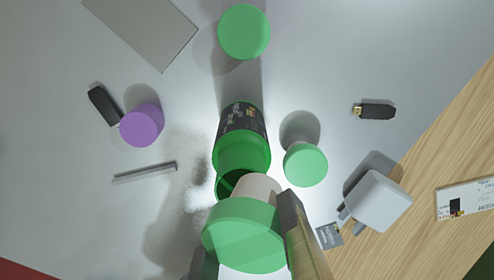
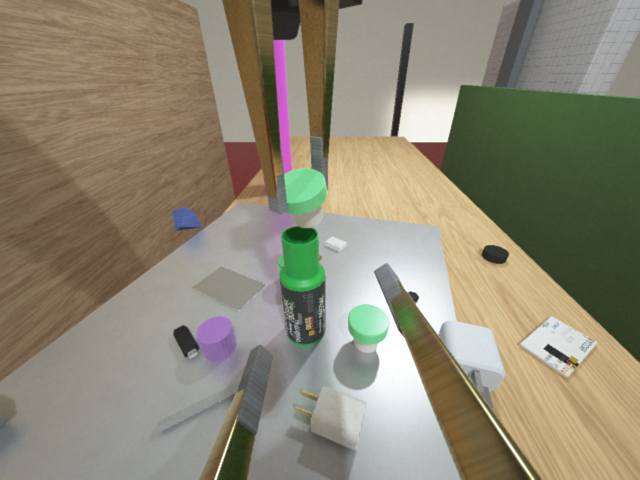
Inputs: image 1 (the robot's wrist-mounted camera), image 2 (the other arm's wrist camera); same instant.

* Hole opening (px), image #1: [241, 190]
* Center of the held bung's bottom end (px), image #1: [259, 190]
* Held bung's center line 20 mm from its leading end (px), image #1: [251, 221]
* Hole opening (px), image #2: [299, 234]
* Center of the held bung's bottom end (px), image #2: [308, 217]
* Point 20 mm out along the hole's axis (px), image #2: [298, 213]
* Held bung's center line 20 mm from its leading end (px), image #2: [303, 199]
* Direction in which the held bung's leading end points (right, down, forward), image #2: [0.18, 0.63, 0.75]
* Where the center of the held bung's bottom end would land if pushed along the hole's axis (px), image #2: [309, 228]
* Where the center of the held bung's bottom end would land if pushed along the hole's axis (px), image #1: [258, 179]
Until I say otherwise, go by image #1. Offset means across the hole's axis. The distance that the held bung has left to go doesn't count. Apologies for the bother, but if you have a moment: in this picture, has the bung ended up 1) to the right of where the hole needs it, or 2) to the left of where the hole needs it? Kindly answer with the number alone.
1
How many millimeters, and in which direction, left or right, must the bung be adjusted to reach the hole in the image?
9.9 mm, left
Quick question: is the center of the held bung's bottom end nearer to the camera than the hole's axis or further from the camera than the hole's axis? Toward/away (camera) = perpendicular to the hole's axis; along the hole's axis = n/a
Nearer
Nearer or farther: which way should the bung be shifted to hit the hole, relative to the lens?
Farther
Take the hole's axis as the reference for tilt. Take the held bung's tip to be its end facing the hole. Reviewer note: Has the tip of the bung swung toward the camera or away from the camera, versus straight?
The tip has swung 14° toward the camera.
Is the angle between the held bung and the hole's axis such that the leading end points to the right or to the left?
Right
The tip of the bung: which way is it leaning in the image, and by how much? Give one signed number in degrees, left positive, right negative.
-15°
